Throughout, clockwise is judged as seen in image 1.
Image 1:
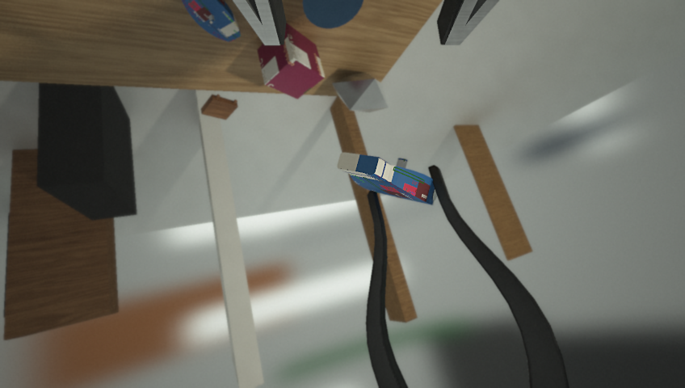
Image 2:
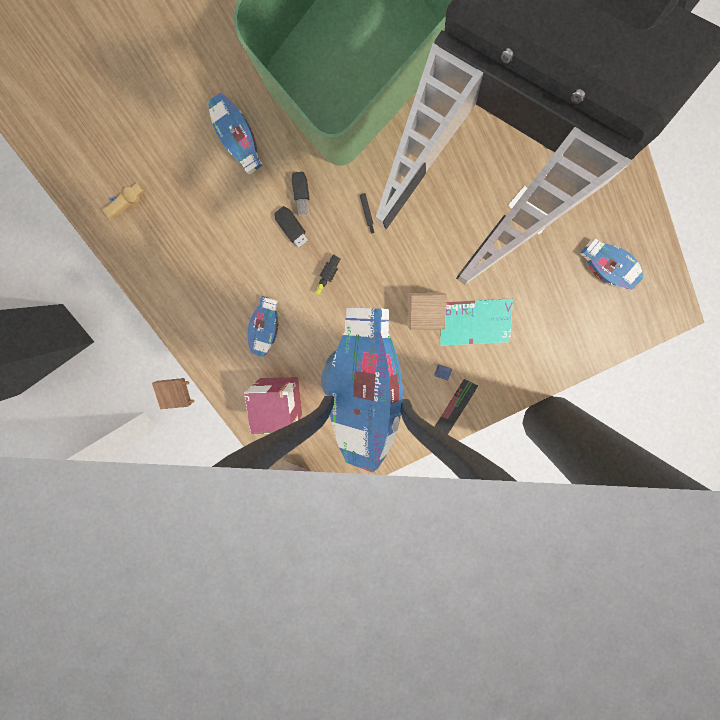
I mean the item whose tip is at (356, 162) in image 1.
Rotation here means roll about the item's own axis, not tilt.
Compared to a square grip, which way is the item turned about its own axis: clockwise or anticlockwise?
clockwise
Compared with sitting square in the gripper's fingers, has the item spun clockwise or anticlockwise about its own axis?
clockwise
